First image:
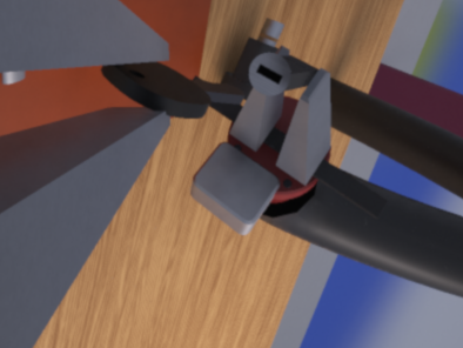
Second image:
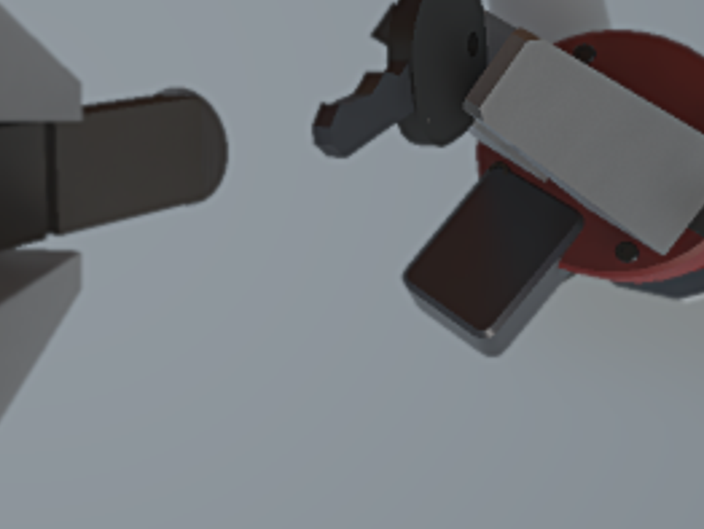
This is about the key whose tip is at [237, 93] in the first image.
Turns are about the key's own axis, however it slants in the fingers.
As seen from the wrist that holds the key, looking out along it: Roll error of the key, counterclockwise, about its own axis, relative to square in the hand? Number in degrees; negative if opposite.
-27
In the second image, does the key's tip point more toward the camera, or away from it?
toward
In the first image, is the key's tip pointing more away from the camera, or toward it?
away
